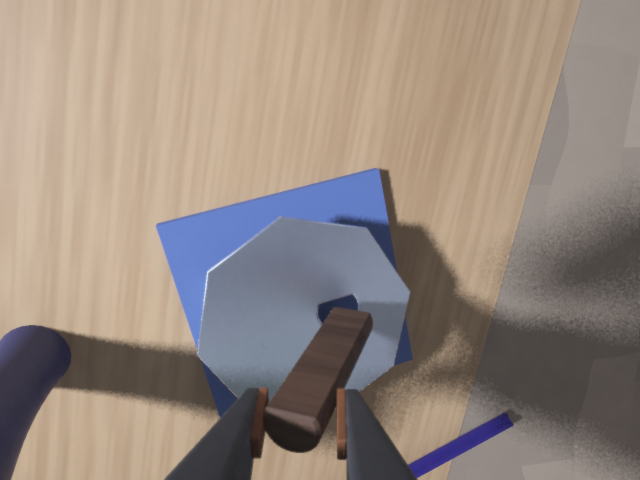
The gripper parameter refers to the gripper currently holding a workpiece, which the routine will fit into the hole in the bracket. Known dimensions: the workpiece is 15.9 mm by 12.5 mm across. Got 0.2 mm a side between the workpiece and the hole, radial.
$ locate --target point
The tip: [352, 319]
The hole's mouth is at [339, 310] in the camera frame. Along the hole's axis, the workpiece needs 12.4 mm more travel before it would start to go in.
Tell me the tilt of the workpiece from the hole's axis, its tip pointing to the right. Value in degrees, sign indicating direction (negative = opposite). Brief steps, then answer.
Tip at [352, 319]
50 mm back along its center line: [303, 406]
If it were straight, that would be at [403, 396]
The difference has a component of 93.6 px to the left
At about 3.67 px/mm, that's 93.6 / 3.67 = 25.5 mm
Its back end leans asin(25.5 / 50) = 31° that way, so its tip points to the right
So: 31
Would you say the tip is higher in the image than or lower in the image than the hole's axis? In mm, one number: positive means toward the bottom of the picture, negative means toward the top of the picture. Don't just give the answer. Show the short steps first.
Tip at [352, 319], hole at [339, 310]
Gap along the axis ≈ 12.4 mm
Pushed straight in, it lands at [343, 306]
Its miss has a component of 3.9 px toward the top of the picture
Scale that way ≈ 2.42 px/mm
Offset = 3.9 / 2.42 = 1.6 mm
So: -1.6
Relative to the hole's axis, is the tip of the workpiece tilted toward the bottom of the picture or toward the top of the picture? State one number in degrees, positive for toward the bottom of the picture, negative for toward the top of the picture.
-4
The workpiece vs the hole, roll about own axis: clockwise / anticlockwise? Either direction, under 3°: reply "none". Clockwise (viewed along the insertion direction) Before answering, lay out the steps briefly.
Across its tip, its midline runs from [333, 316] to [371, 322]
Matched to the hole, that would run from [333, 320] to [370, 318]
So it's rolled about 13° clockwise
So: Clockwise
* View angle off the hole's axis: 27°
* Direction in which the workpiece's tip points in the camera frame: [0.31, -0.32, 0.89]
